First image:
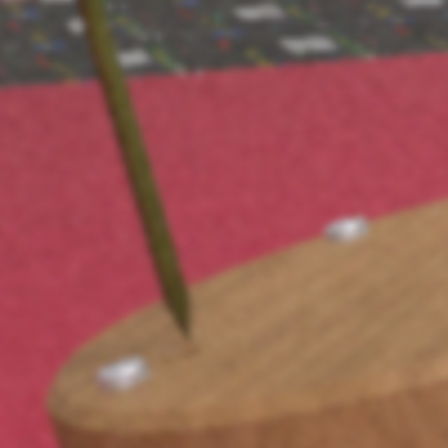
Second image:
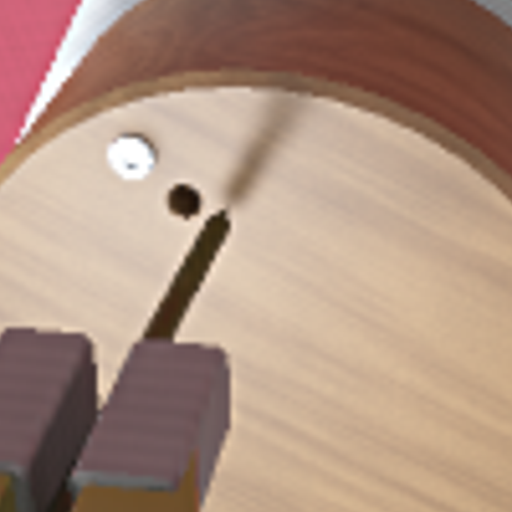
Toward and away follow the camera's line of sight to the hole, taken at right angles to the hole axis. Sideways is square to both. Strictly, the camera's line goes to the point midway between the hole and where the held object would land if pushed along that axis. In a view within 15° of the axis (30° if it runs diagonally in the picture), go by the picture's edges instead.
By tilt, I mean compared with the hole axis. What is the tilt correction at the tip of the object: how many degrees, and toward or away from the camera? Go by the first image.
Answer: 2.3° toward the camera
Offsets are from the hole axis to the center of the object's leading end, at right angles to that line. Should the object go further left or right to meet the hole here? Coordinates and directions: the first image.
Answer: left
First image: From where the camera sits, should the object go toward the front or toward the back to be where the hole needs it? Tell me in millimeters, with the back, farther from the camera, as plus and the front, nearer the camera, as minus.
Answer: -5.1 mm
